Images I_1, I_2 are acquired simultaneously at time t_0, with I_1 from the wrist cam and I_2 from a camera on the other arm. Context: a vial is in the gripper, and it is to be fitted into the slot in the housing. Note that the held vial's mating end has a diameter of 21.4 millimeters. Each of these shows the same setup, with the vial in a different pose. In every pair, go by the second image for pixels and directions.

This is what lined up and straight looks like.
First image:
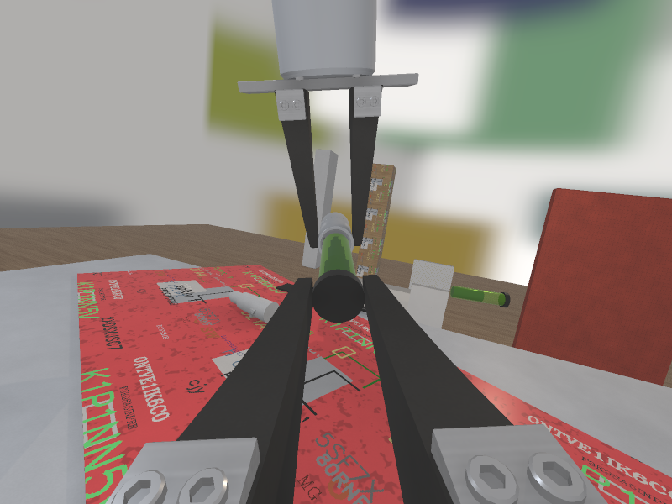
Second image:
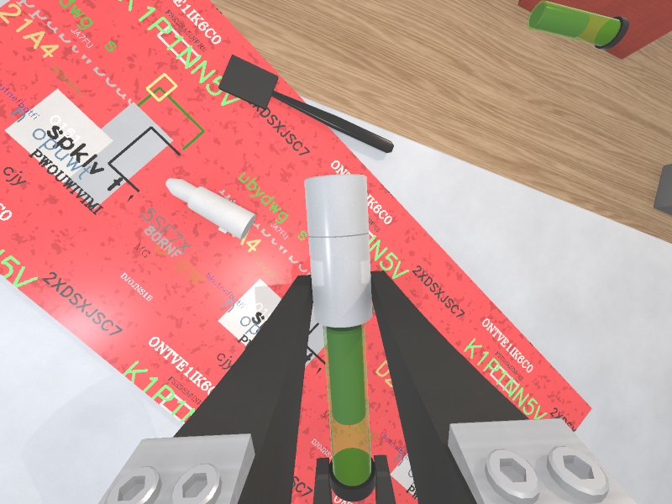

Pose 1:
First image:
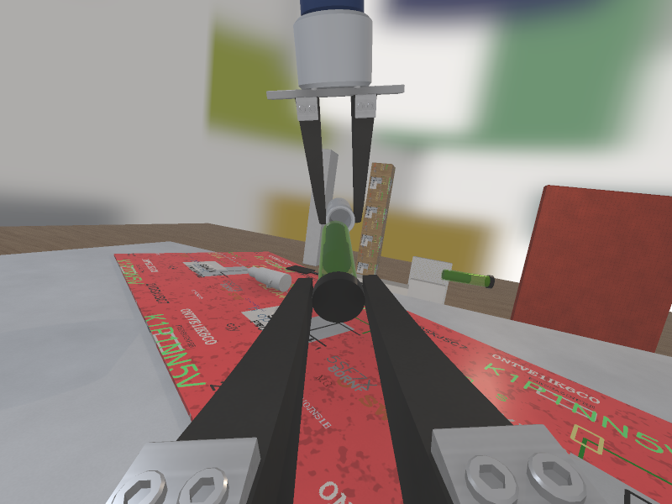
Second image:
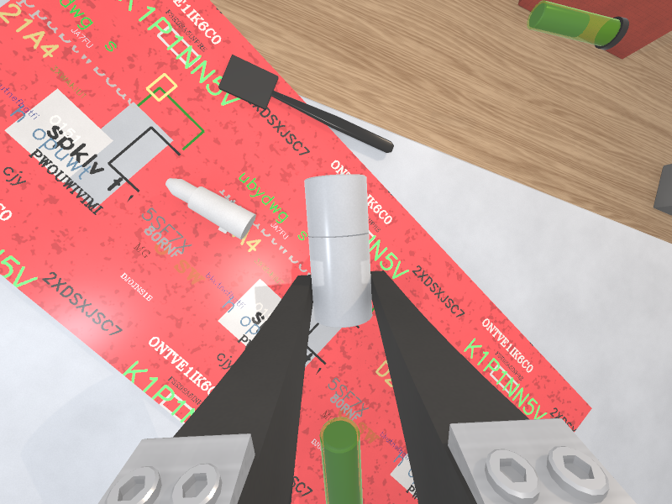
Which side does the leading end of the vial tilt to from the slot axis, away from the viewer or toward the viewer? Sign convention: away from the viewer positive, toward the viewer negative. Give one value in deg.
-7.4
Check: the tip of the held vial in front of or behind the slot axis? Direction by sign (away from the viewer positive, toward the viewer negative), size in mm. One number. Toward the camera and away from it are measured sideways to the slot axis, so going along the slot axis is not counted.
-2.8
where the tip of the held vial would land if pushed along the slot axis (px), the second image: [332, 318]
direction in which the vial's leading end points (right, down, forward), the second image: [-0.06, -0.96, -0.27]

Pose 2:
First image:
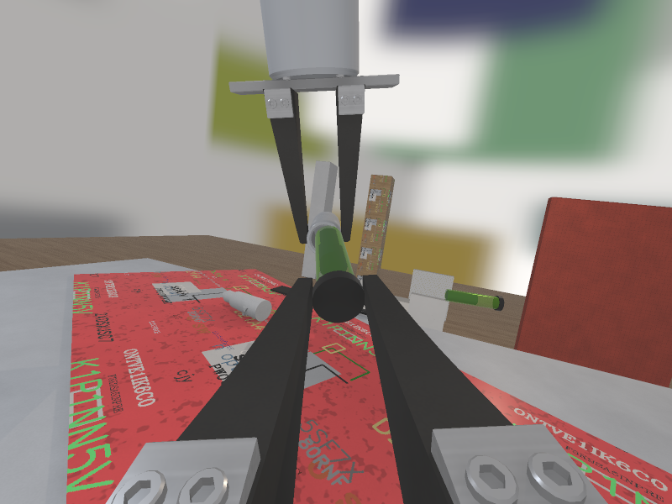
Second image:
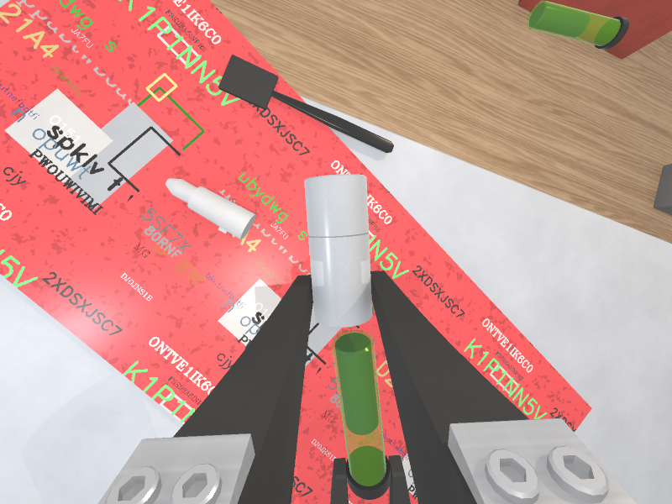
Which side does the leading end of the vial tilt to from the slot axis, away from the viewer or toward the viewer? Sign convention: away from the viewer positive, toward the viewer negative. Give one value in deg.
-7.1
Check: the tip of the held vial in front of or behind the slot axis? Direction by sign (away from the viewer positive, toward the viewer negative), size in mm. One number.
-3.4
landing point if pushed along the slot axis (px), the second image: [351, 318]
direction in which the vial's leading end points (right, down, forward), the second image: [-0.12, -0.96, -0.27]

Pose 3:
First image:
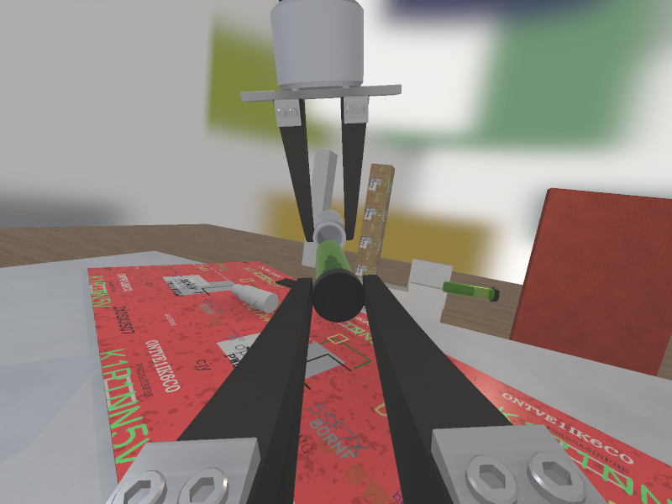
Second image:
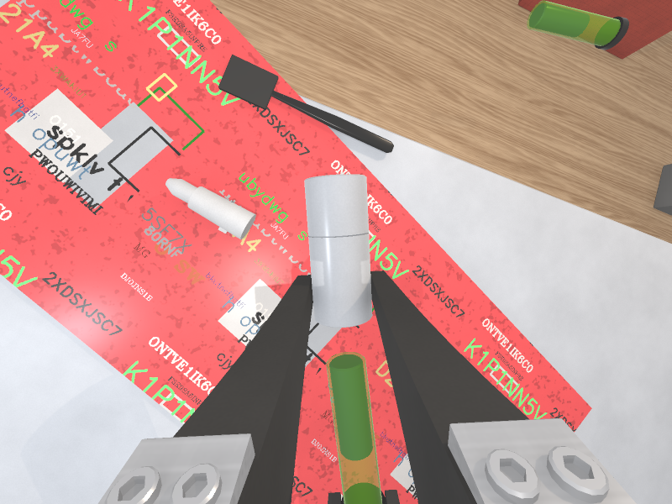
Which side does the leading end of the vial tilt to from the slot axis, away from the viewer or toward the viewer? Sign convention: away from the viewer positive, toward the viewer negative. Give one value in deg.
+3.9
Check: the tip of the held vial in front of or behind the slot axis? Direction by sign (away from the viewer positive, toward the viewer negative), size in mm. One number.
+4.7
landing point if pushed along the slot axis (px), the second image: [342, 312]
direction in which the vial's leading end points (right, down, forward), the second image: [-0.12, -0.99, -0.08]
